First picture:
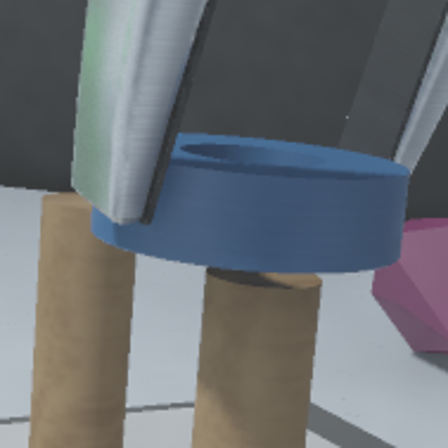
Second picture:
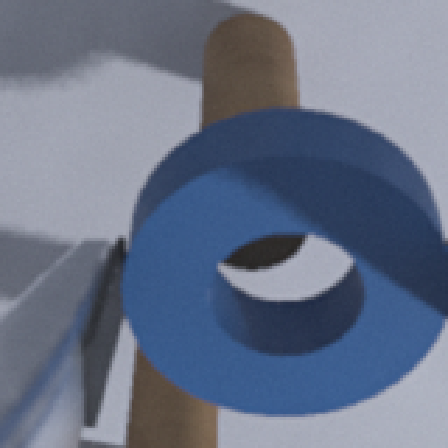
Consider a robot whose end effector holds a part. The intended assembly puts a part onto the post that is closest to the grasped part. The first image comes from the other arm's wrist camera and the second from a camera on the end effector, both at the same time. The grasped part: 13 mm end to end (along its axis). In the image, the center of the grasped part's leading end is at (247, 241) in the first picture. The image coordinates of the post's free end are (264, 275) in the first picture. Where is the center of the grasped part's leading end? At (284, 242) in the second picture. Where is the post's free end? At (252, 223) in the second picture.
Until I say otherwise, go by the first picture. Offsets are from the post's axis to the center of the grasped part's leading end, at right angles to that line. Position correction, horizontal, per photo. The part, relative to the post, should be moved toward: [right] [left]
Right

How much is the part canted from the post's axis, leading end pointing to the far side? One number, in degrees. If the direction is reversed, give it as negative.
-1

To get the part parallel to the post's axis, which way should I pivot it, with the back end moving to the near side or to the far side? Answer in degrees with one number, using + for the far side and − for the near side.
-1

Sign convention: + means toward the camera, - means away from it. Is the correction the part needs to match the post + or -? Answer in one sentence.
The correction is -.

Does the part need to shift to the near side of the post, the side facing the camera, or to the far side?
far

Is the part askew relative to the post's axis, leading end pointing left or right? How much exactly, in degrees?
0°
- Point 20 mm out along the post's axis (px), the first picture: (276, 139)
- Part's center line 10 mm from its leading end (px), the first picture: (252, 172)
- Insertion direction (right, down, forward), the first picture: [-0.11, 0.96, 0.25]
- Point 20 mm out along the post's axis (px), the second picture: (253, 307)
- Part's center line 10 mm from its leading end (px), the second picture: (286, 285)
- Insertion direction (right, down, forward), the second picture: [0.02, -0.55, 0.83]
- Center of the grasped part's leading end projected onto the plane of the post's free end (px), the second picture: (283, 222)
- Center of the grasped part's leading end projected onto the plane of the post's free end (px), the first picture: (243, 278)
